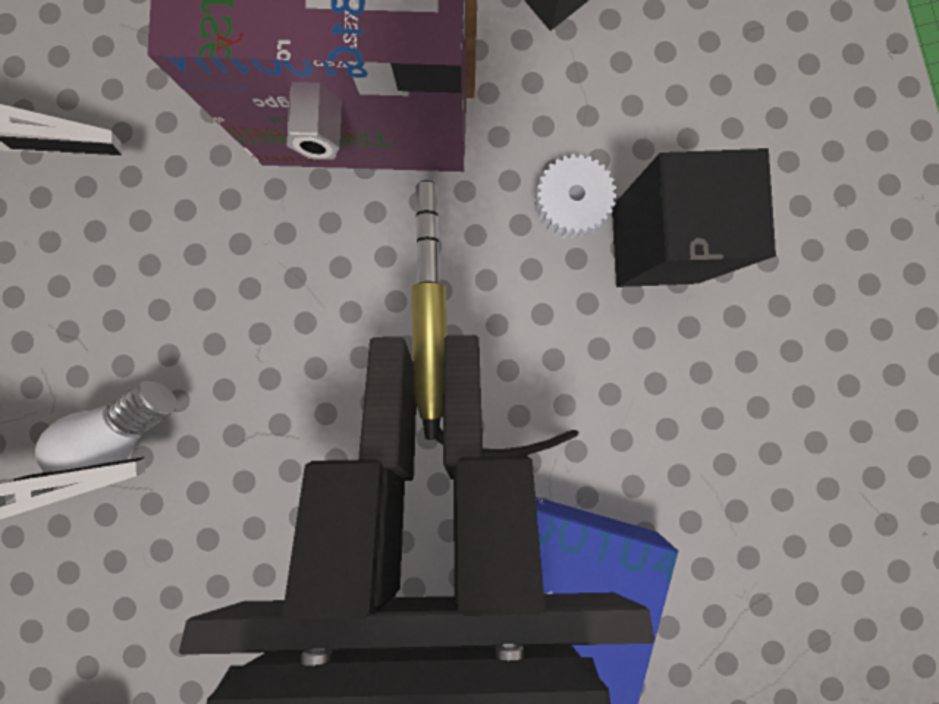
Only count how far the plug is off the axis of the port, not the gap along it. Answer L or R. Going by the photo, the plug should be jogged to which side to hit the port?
L
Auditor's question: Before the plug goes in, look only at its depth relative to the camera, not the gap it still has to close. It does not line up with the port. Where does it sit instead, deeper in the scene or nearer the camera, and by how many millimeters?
Deeper in the scene, 2.9 mm
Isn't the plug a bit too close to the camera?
No
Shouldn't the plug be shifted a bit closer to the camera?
Yes
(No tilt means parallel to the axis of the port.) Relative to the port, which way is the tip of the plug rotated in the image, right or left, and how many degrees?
Left, 3.2 degrees
